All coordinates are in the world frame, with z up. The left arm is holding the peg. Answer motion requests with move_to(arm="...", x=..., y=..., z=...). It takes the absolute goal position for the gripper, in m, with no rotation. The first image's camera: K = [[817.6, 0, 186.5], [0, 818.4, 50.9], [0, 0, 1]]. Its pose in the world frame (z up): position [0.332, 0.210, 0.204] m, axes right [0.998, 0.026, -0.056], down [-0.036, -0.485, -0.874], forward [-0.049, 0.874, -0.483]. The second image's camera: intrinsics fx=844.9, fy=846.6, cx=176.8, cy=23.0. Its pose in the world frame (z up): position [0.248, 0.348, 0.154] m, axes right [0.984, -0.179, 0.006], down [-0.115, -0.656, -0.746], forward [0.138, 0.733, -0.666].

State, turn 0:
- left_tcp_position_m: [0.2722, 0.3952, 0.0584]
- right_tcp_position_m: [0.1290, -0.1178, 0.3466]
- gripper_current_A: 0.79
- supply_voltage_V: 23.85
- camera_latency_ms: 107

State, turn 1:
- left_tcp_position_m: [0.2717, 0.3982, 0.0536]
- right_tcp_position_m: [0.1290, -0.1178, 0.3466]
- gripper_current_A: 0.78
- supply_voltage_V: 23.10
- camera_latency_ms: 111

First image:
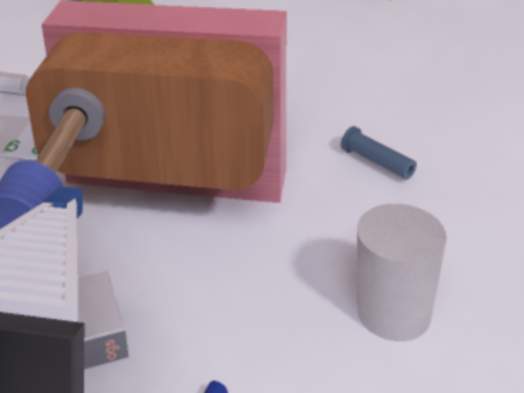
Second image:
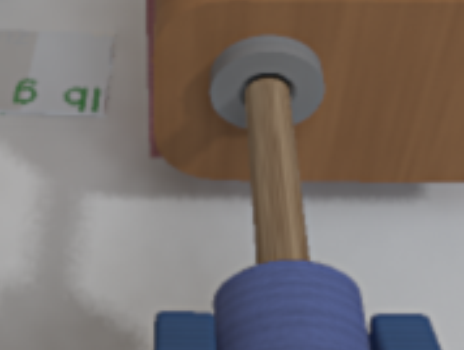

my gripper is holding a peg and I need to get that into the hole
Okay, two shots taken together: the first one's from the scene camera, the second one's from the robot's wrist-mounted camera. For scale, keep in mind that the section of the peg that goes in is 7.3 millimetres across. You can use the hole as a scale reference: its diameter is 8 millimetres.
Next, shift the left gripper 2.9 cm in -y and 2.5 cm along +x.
move_to(arm="left", x=0.2967, y=0.3692, z=0.0536)
